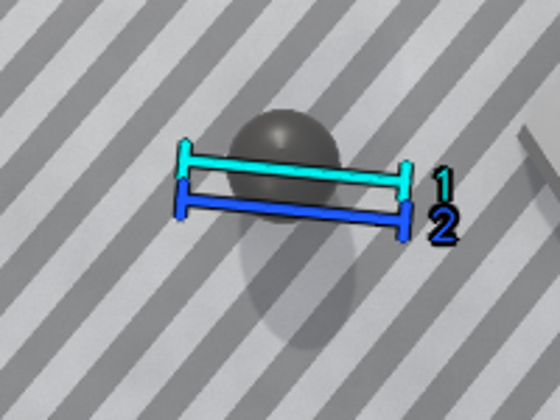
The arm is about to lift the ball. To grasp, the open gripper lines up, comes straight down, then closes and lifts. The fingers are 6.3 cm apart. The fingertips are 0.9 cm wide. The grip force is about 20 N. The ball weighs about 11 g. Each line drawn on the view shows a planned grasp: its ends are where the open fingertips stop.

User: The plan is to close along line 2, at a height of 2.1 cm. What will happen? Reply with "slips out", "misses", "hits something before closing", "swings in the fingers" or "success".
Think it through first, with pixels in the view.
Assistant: Open fingertips: (181, 199) and (404, 221)
Way in: clear.
The fingers overlap it by 0.9 cm from their tips.
They meet a corner or a slope.
That's too steep for friction to hold.
Answer: slips out
